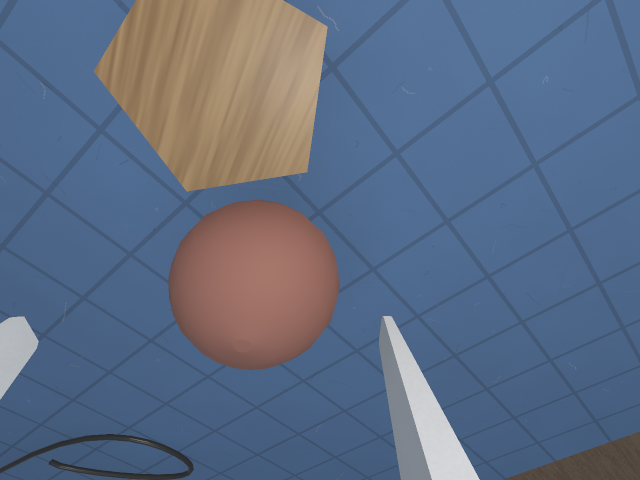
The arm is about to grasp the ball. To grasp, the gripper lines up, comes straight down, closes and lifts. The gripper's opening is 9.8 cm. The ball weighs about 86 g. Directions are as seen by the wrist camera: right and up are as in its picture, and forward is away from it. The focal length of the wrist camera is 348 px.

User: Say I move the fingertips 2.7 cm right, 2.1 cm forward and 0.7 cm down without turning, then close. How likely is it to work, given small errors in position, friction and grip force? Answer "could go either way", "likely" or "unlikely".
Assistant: unlikely

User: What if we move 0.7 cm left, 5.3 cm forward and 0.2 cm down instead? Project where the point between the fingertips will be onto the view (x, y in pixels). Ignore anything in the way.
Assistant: (231, 302)

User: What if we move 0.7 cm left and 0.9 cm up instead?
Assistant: (182, 298)
